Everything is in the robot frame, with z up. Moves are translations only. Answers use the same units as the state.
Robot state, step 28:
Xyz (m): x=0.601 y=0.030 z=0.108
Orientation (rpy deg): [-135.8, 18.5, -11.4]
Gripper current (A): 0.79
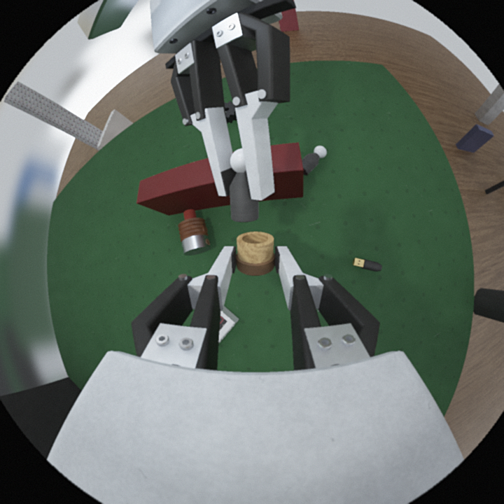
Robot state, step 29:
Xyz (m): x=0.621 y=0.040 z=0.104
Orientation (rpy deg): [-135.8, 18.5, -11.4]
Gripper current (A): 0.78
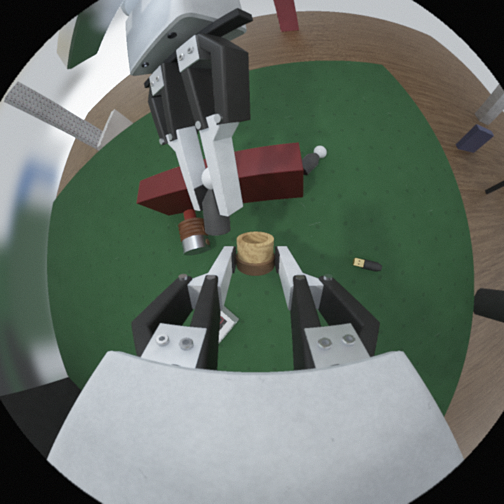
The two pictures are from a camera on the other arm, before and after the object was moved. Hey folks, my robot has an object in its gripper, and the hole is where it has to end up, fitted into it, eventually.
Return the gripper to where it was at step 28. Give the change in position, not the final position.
x=-0.020 y=-0.010 z=0.004

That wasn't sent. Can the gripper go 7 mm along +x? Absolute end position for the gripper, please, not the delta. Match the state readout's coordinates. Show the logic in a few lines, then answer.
Now at x=0.621 y=0.040 z=0.104
Move by x=0.007 y=0.000 z=0.000
x: 0.621 + 0.007 = 0.628
y: 0.040 + 0.000 = 0.040
z: 0.104 + 0.000 = 0.104
So: x=0.628 y=0.040 z=0.104
